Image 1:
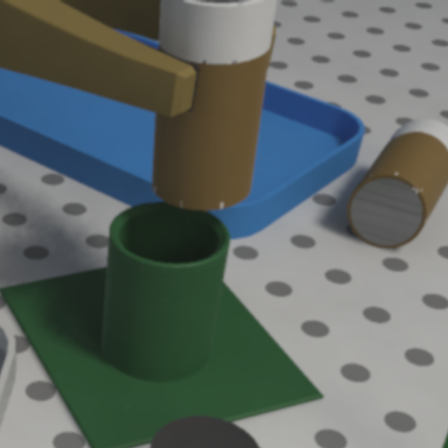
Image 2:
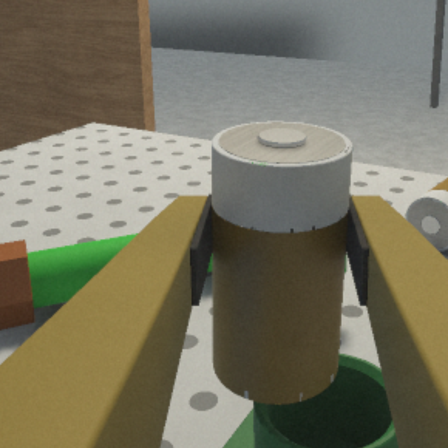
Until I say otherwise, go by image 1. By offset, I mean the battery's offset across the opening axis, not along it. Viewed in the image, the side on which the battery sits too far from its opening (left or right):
Right

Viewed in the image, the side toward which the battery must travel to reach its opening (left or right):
Left

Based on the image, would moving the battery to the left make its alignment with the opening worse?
No

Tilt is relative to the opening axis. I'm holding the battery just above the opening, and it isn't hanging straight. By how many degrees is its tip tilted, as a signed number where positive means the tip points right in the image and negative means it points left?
3°

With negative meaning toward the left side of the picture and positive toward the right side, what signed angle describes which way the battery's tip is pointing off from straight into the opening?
+3°

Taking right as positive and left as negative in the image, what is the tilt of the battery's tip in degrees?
3°

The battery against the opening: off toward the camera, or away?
away
